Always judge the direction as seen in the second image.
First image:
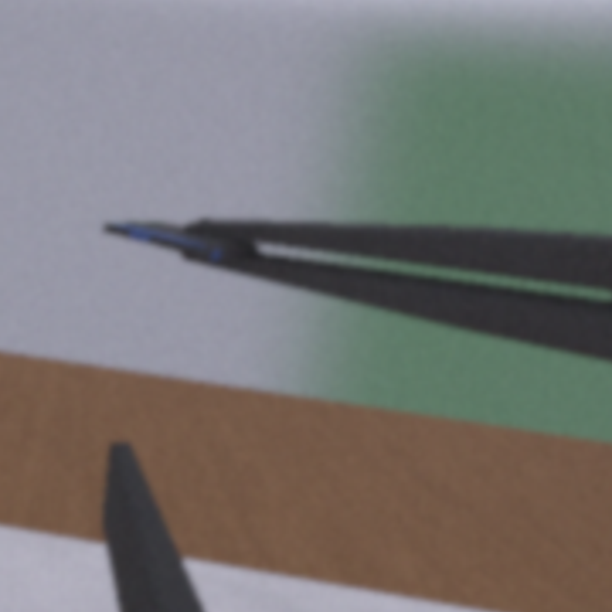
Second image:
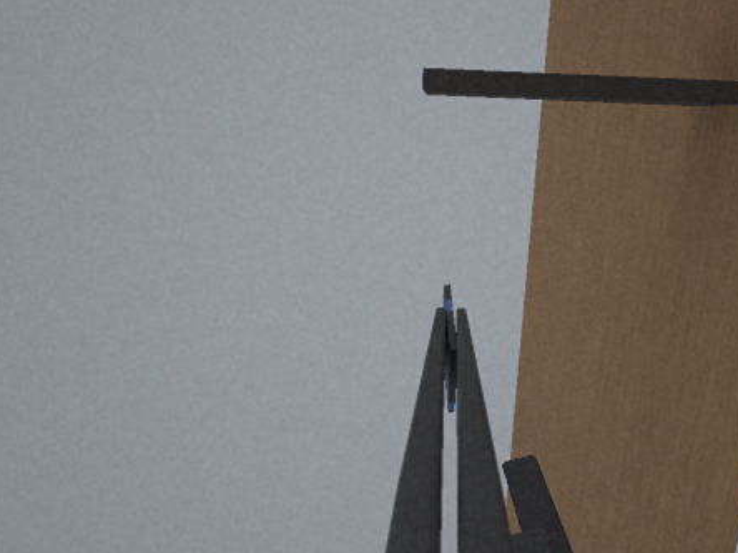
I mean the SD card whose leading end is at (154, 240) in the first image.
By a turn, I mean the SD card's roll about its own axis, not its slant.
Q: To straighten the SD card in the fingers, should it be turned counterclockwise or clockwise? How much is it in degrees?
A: 5 degrees clockwise
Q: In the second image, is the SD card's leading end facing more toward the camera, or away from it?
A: Away
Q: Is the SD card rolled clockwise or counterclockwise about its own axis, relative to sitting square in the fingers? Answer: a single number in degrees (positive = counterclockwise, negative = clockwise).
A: 5
